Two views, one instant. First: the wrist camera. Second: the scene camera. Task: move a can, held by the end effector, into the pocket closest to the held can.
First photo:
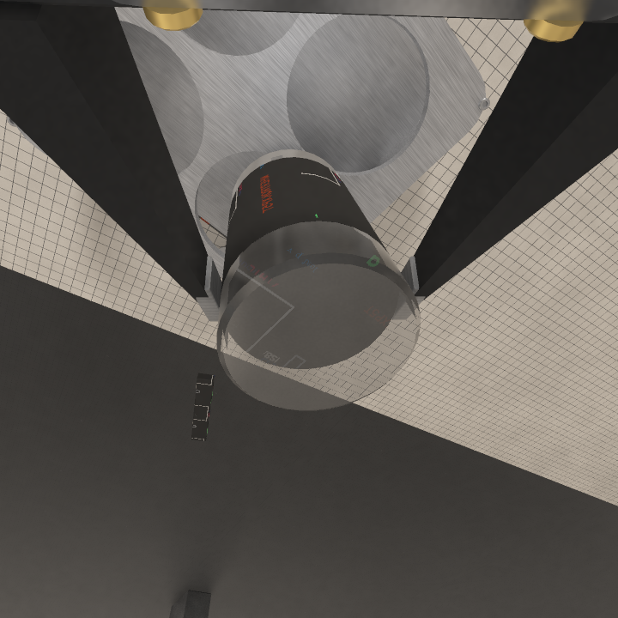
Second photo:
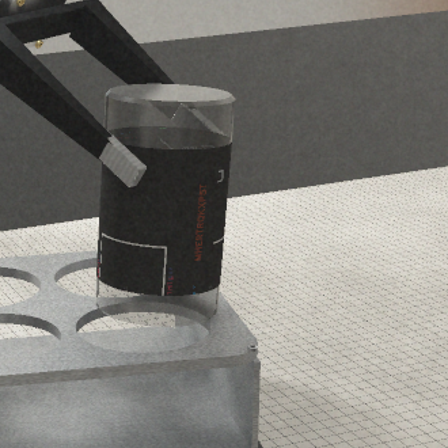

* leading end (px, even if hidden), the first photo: [289, 209]
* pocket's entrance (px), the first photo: [257, 215]
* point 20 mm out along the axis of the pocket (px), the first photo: [254, 230]
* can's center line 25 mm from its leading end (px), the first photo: [294, 229]
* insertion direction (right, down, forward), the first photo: [-0.04, -0.58, 0.81]
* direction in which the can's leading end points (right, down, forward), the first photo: [-0.13, -0.59, 0.79]
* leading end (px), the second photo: [155, 308]
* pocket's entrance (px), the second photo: [142, 325]
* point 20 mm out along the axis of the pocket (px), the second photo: [142, 288]
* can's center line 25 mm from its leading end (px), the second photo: [159, 261]
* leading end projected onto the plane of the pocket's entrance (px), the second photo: [156, 313]
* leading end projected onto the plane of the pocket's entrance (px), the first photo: [289, 207]

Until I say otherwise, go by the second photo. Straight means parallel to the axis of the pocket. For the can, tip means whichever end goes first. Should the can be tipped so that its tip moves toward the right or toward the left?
Its tip should move toward the right.

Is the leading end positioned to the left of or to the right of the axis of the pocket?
right

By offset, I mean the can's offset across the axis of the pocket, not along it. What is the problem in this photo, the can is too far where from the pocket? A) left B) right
B

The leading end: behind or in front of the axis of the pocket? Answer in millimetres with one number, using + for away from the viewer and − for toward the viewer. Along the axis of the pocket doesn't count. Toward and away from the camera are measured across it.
17.3

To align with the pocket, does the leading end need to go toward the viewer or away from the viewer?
toward

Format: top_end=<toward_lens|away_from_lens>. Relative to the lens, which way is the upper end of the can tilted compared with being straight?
top_end=away_from_lens

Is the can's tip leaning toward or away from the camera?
It's leaning toward the camera.
